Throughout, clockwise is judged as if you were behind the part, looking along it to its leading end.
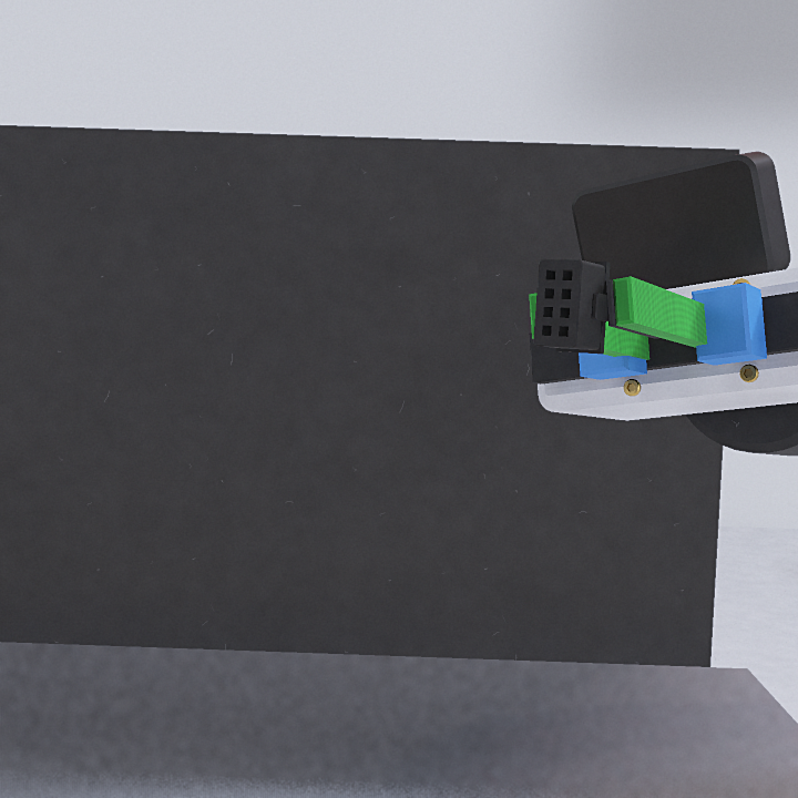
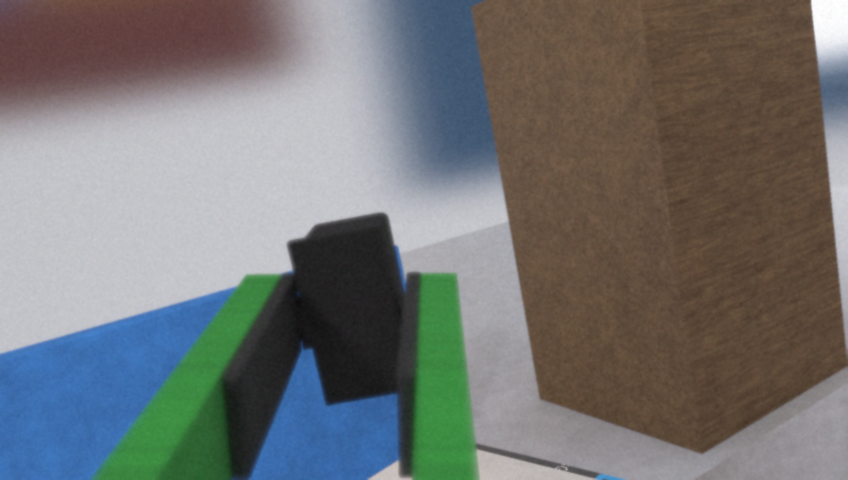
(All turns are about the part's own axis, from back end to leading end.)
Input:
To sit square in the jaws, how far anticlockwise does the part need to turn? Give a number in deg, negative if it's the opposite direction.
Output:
-11
